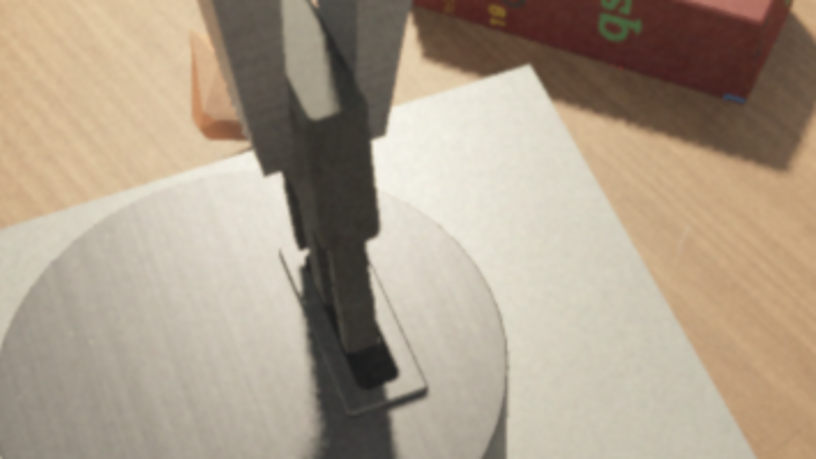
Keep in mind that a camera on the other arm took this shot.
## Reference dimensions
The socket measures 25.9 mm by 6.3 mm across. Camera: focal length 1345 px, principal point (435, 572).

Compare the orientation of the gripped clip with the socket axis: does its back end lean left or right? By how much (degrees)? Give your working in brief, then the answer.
Tip at (335, 290)
30 mm back along its center line: (310, 133)
If it were straight, that would be at (310, 133)
The difference has a component of 0.0 px right
At about 8.27 px/mm, that's 0.0 / 8.27 = 0.0 mm
Its back end leans asin(0.0 / 30) = 0° that way
So: 0 degrees

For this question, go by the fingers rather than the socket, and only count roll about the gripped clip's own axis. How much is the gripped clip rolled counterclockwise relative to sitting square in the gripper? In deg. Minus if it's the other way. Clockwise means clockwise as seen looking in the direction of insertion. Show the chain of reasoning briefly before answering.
Across its tip, its midline runs from (319, 296) to (351, 284)
Square in the fingers, that would run from (319, 296) to (351, 284)
So it's rolled about 0°
So: 0

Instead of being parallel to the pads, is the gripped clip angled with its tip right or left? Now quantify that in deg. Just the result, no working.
0 degrees

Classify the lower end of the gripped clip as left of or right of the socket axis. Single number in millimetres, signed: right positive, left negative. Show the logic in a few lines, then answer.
Tip at (335, 290), socket at (350, 315)
Gap along the axis ≈ 2.3 mm
Pushed straight in, it lands at (337, 300)
Its miss has a component of 11.1 px left
Scale that way ≈ 7.04 px/mm
Offset = 11.1 / 7.04 = 1.6 mm
So: -1.6

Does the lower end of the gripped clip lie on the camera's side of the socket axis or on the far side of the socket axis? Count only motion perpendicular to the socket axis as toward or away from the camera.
far side

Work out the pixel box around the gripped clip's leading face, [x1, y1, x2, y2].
[293, 229, 379, 354]

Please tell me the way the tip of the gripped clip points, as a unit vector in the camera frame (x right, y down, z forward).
[0.03, 0.44, 0.90]

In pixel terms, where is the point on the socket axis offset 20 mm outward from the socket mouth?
(336, 219)
